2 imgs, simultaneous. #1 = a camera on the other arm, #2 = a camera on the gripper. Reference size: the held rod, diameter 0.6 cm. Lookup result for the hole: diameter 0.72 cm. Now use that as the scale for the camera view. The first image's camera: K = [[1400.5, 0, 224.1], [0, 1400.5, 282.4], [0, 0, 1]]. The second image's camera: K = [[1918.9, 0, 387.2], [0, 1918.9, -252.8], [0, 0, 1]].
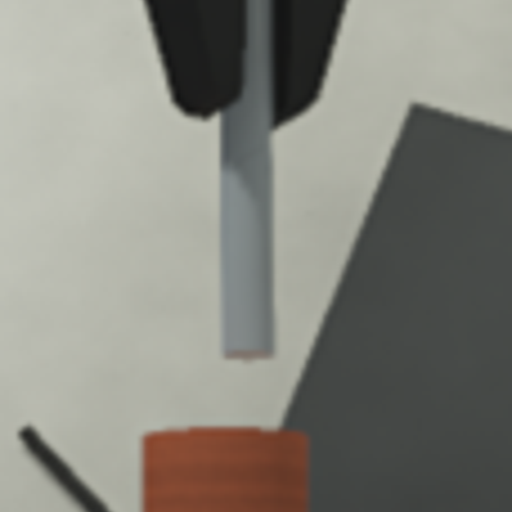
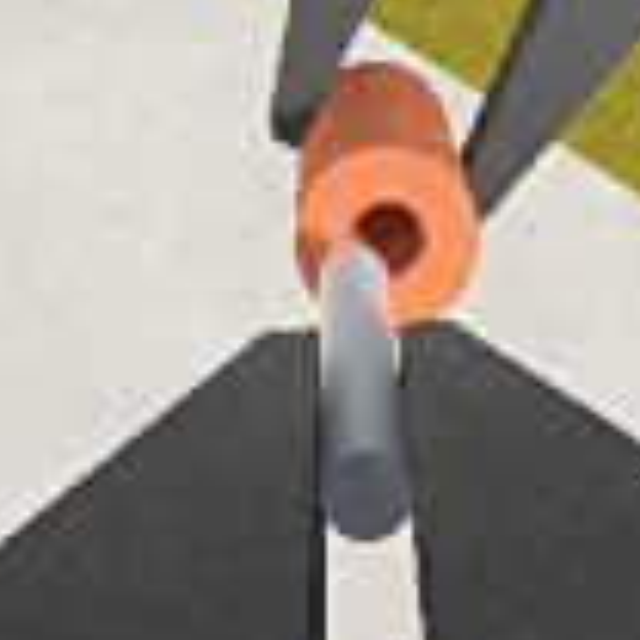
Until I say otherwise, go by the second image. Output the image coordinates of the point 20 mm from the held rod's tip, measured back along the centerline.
(357, 347)

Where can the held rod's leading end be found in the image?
(353, 277)

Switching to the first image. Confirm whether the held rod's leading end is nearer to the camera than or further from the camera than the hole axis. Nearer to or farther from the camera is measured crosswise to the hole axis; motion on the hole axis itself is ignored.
Further

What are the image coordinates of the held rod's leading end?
(248, 355)

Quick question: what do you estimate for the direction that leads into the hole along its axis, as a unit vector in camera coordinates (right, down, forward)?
[0.00, 0.97, -0.24]

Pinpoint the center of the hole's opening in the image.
(224, 437)

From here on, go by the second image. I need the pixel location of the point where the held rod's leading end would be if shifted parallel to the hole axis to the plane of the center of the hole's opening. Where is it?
(351, 249)

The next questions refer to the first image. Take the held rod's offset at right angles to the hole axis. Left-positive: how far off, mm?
-2.6 mm

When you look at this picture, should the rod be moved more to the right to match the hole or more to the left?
left

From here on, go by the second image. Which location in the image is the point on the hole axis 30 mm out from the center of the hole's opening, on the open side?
(398, 340)

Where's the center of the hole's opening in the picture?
(387, 240)

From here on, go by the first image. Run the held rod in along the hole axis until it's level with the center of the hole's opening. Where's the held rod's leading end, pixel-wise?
(248, 440)

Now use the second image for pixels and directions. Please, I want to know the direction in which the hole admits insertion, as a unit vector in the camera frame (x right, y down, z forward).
[-0.03, -0.01, 1.00]

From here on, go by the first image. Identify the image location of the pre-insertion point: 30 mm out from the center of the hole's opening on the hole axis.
(224, 171)

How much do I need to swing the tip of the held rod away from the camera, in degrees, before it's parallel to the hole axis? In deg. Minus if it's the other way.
0

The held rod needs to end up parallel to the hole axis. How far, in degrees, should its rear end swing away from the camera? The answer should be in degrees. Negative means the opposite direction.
0

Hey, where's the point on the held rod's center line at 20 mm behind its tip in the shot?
(246, 182)
